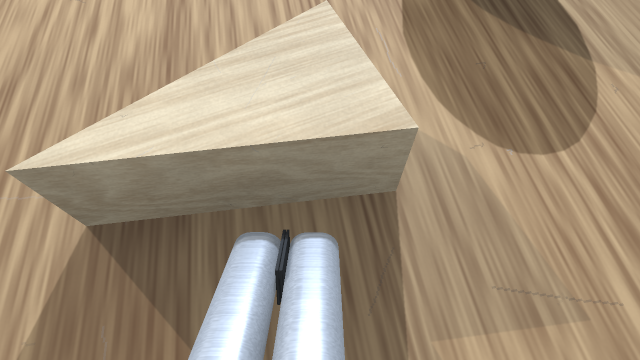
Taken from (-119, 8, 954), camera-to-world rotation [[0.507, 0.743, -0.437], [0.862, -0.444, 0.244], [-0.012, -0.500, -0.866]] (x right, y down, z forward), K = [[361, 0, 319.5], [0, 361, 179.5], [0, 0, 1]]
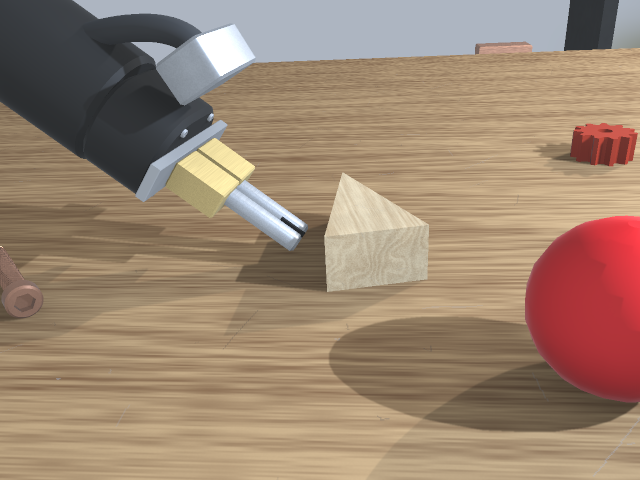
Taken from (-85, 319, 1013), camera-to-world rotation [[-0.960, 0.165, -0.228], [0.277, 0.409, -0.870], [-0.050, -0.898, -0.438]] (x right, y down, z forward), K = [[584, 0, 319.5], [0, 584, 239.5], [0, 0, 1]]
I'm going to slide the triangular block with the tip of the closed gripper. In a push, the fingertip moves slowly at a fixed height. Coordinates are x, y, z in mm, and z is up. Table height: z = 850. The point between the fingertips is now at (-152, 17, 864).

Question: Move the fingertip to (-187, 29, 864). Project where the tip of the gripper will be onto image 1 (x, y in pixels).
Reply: (270, 133)

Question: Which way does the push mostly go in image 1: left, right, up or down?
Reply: up

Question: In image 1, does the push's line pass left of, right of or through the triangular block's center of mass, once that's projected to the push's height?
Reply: Through it

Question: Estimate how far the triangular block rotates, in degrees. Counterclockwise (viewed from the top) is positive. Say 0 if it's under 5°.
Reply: 0
